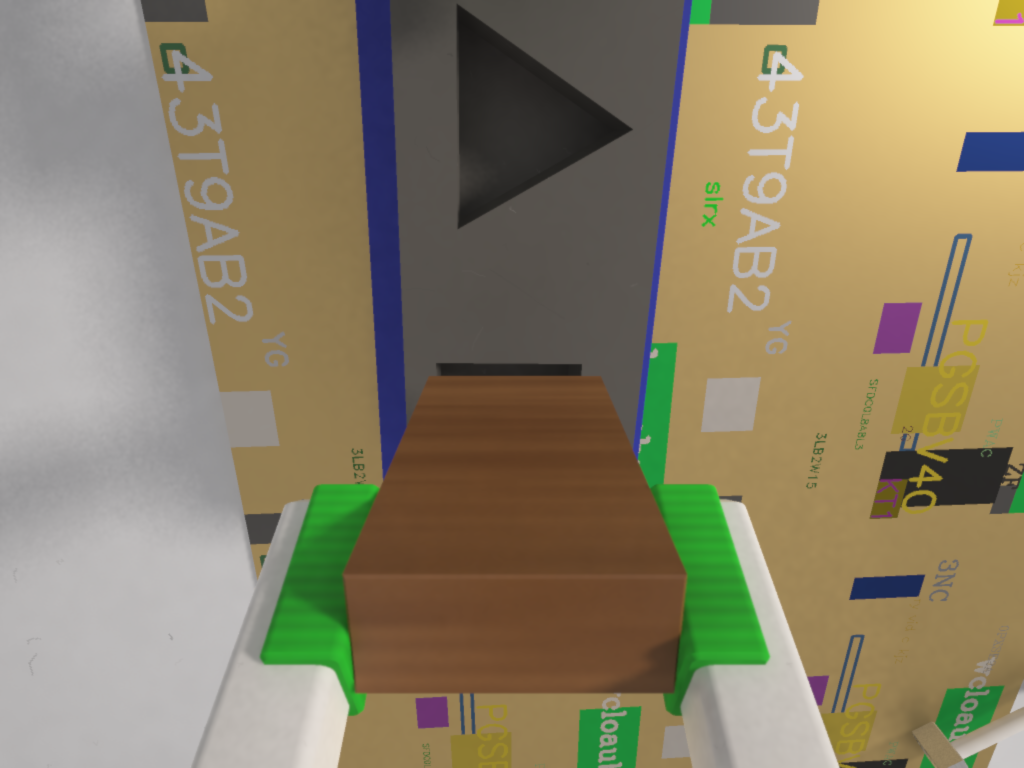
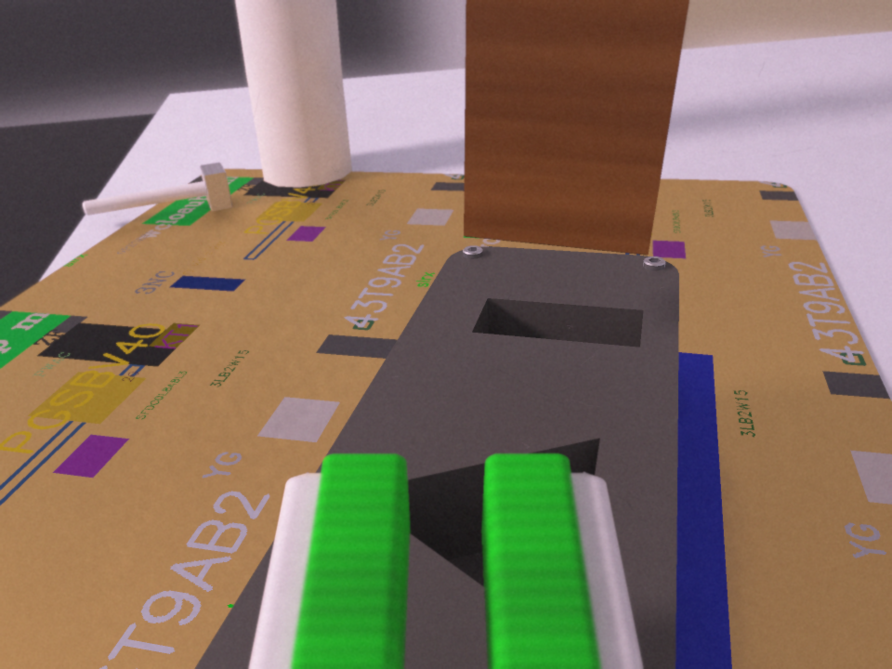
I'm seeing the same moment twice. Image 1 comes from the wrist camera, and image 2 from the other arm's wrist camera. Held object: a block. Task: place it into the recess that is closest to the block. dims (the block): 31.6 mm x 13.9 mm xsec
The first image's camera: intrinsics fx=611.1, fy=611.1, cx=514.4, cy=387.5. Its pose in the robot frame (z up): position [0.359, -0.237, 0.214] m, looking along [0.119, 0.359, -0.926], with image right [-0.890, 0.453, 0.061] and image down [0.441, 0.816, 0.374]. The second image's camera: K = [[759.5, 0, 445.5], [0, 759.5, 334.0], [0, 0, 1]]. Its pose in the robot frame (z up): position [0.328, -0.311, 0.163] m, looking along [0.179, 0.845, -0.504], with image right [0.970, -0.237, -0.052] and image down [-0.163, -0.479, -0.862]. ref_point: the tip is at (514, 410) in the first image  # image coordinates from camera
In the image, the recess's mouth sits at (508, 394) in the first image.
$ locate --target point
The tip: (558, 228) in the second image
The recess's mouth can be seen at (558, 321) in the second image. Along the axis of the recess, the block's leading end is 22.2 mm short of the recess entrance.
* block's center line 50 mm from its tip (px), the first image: (514, 572)
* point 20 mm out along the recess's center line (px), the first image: (514, 433)
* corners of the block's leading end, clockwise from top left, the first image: (429, 375), (600, 375), (597, 444), (432, 444)
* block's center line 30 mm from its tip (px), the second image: (573, 55)
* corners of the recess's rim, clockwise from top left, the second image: (487, 298), (643, 310), (640, 347), (471, 332)
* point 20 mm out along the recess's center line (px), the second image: (561, 227)
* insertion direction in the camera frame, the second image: [0.05, 0.86, 0.50]
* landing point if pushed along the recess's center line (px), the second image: (555, 335)
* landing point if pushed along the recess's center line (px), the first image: (508, 369)

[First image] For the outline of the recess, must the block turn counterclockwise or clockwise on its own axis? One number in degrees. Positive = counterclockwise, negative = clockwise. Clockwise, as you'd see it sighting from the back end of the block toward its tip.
-2

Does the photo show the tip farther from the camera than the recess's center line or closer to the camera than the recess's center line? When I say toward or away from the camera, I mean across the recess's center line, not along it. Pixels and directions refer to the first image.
closer

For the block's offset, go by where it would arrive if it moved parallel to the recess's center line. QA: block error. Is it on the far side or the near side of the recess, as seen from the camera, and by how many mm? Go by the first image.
Near side, 5.8 mm

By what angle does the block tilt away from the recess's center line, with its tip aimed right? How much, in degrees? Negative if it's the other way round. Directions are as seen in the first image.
+3

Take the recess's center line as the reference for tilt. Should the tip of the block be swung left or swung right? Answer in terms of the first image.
It should be swung left.

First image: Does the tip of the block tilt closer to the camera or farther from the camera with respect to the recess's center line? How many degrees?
farther, 4°

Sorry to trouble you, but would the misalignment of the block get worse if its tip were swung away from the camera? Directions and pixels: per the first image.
Yes

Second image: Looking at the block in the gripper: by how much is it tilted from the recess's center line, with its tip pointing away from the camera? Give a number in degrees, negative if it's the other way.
+3

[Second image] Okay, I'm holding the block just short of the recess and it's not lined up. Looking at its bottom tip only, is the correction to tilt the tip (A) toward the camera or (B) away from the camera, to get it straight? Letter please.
A
